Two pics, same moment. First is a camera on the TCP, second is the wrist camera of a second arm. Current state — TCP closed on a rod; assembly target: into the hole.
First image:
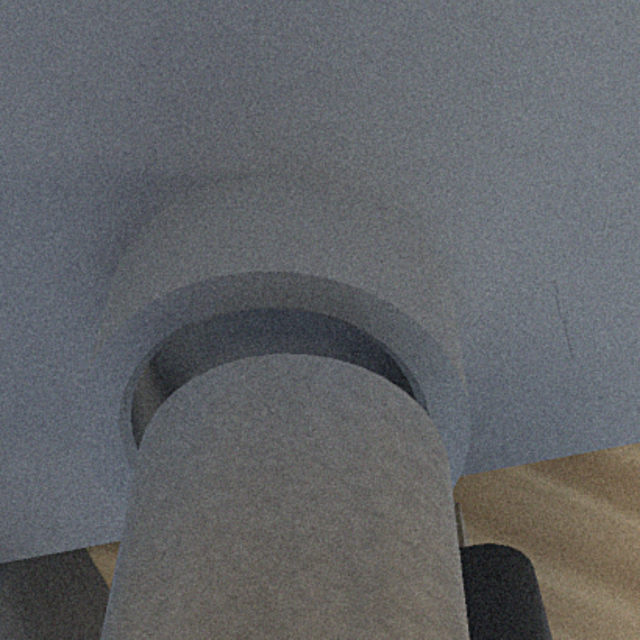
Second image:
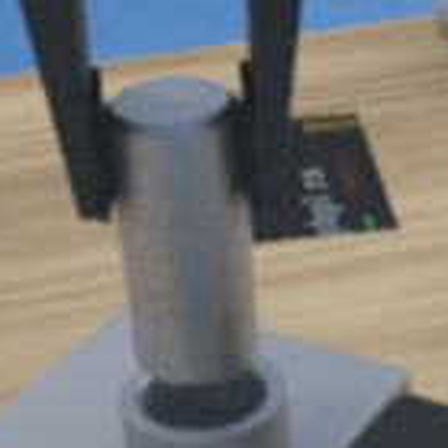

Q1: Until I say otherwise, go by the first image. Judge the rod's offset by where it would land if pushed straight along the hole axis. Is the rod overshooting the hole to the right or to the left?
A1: right

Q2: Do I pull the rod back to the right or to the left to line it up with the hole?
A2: left

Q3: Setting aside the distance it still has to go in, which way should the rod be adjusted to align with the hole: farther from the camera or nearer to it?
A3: Farther

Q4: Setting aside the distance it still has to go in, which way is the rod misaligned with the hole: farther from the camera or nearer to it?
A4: Nearer

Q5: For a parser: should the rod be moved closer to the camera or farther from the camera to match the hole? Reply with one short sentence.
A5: It should be moved farther from the camera.
